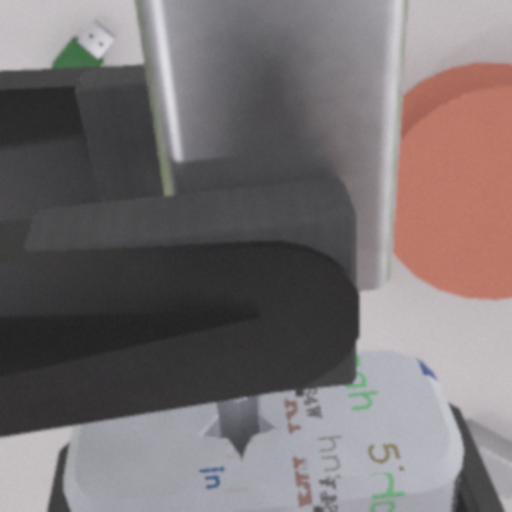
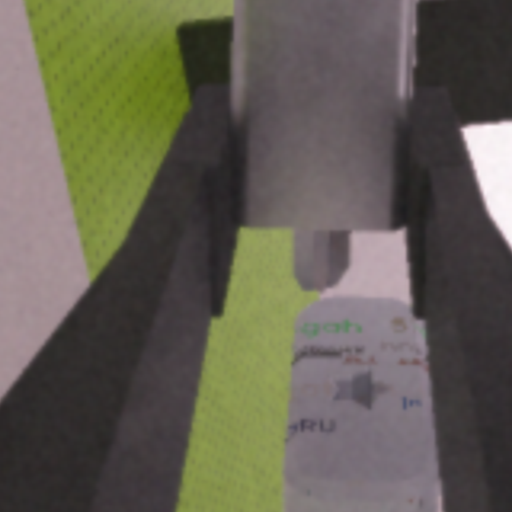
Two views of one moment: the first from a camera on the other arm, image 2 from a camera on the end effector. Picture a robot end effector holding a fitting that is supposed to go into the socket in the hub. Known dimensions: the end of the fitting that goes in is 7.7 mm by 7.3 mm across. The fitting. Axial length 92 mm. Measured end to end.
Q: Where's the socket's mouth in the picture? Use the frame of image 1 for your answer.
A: [238, 419]
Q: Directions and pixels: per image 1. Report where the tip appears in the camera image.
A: [279, 308]
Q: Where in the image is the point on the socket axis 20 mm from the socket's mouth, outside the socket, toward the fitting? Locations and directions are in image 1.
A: [221, 291]
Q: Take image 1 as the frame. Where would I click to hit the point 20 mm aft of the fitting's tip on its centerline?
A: [271, 166]
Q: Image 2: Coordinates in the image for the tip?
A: [317, 285]
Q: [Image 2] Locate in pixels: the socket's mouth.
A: [358, 387]
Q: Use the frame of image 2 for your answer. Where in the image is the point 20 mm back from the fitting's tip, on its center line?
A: [321, 140]
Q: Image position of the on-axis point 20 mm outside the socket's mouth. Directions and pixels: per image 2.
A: [360, 245]
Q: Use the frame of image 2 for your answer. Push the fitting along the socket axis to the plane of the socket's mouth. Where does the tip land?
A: [317, 361]
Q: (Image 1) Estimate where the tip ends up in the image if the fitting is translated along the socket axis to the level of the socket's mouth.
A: [284, 374]
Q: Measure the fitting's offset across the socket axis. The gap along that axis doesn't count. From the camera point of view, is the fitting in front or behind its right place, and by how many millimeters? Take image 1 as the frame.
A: Behind, 5.4 mm
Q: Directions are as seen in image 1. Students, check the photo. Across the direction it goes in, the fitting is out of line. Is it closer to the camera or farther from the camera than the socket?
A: Farther
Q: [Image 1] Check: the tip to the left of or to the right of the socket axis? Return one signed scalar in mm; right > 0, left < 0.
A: 5.9
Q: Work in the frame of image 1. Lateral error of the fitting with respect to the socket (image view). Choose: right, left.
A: Right
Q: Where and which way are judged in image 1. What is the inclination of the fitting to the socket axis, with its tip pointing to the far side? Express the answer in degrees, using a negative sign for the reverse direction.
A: 1
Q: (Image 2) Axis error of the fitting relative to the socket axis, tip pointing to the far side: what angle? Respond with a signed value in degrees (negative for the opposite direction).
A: -1
